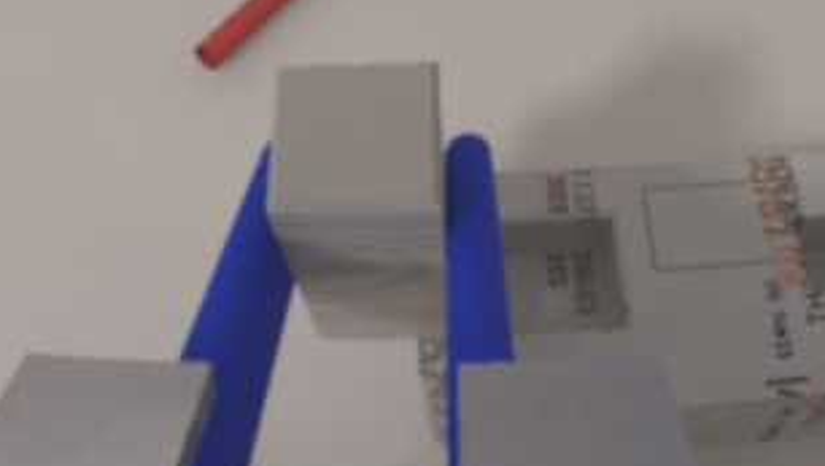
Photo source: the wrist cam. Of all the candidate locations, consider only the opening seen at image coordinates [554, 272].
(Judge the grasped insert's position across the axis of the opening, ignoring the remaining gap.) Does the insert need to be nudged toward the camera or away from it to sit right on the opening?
Away from it
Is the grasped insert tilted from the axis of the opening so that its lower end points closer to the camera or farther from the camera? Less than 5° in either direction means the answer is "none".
Farther
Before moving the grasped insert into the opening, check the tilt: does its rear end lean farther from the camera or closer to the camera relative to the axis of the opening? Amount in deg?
9° closer
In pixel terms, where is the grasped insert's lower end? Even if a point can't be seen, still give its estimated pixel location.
(386, 281)
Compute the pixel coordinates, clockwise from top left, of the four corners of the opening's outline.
(485, 220), (612, 214), (627, 326), (491, 333)
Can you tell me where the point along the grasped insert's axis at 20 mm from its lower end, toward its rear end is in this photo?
(373, 222)
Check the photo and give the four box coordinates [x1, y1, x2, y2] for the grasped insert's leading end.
[327, 227, 445, 335]
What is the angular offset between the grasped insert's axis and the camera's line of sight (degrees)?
21
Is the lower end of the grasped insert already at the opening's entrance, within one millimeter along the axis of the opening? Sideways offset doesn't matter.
No
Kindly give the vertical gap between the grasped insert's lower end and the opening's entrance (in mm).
10.8
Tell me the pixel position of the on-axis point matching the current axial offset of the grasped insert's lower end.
(559, 234)
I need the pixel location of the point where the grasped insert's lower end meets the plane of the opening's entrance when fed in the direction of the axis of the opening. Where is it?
(391, 317)
